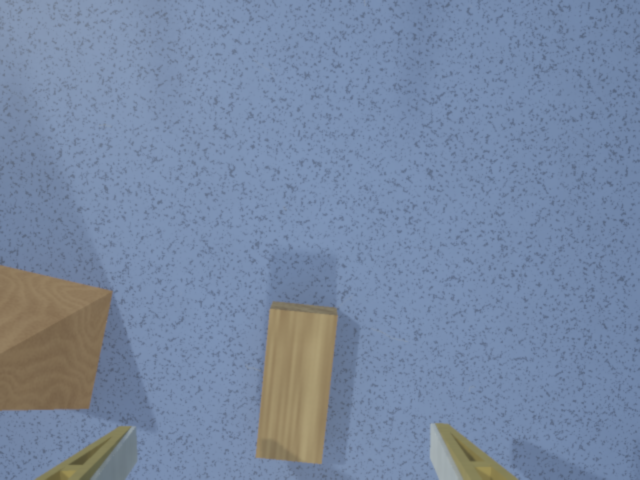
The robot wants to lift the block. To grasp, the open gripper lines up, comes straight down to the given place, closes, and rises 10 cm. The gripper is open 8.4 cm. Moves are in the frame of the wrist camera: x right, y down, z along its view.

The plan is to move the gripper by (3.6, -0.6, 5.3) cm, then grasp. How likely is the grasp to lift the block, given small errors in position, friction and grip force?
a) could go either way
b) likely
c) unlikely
c
